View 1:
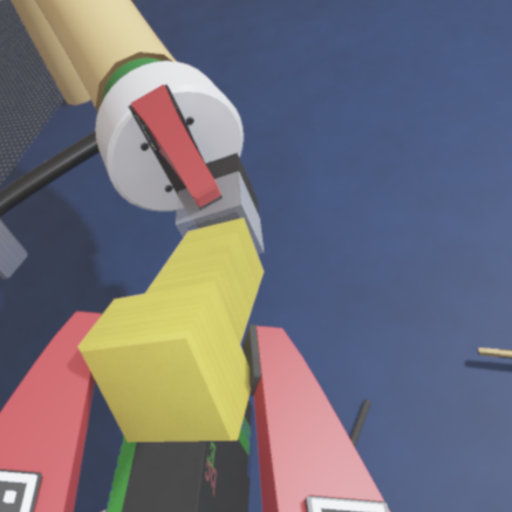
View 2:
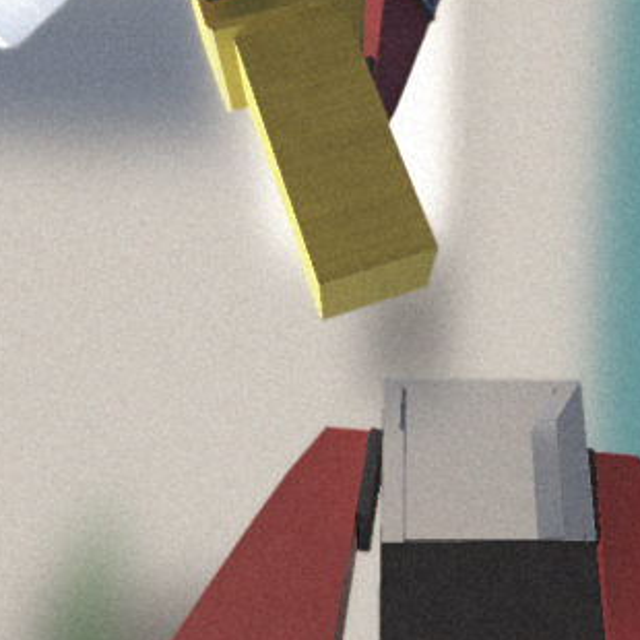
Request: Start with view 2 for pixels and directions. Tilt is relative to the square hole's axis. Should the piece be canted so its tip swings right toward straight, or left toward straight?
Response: Left
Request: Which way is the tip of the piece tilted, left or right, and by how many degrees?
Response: Right, 20 degrees
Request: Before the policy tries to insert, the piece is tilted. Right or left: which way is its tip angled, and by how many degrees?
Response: Right, 20 degrees
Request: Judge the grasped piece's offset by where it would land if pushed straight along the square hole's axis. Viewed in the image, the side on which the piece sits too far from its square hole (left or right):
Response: Left
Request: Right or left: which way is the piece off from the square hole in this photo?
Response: It's off to the left.
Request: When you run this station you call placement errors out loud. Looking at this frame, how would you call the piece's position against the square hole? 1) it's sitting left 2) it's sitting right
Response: 1
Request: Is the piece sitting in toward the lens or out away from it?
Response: out
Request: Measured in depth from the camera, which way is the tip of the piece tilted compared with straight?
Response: Away from the camera
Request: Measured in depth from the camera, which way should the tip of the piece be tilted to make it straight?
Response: Toward the camera
